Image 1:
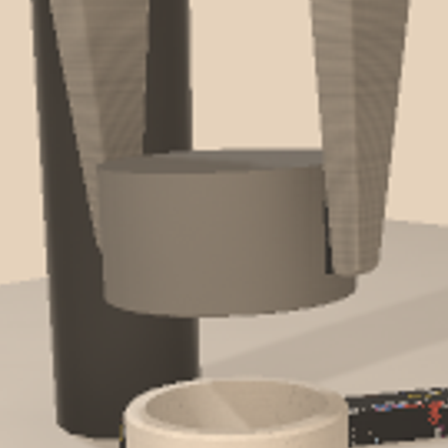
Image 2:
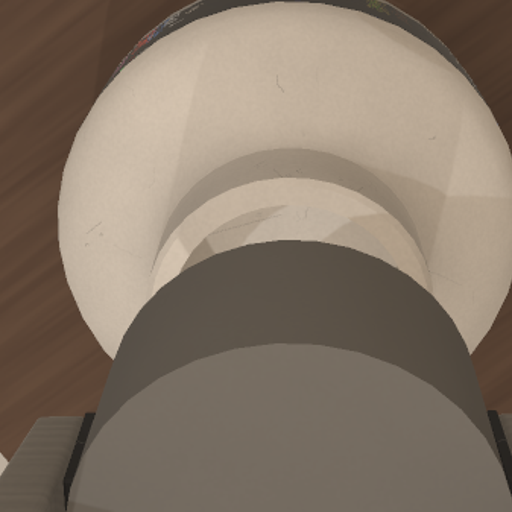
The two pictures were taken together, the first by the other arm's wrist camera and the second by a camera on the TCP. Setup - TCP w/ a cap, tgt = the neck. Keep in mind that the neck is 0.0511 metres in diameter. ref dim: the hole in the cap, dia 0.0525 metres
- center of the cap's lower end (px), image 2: (293, 409)
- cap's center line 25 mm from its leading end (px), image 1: (226, 178)
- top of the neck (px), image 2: (290, 315)
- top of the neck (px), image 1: (236, 403)
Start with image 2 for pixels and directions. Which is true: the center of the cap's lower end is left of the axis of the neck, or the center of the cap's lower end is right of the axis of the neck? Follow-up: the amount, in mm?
right, 0.5 mm
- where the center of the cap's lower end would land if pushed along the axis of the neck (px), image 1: (234, 405)
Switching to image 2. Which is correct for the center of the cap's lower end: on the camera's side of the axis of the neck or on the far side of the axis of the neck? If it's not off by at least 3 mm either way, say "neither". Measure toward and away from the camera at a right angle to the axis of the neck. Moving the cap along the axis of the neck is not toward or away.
neither
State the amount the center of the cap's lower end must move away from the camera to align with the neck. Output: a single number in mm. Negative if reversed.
-1.4
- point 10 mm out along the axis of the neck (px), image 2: (290, 345)
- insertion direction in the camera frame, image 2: [-0.02, -0.27, 0.96]
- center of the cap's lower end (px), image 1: (230, 291)
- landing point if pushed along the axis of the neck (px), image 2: (293, 323)
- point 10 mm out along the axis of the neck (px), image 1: (234, 360)
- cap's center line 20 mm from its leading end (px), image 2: (291, 496)
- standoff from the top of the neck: 26.1 mm
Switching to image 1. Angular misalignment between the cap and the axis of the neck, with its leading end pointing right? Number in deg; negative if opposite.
+1
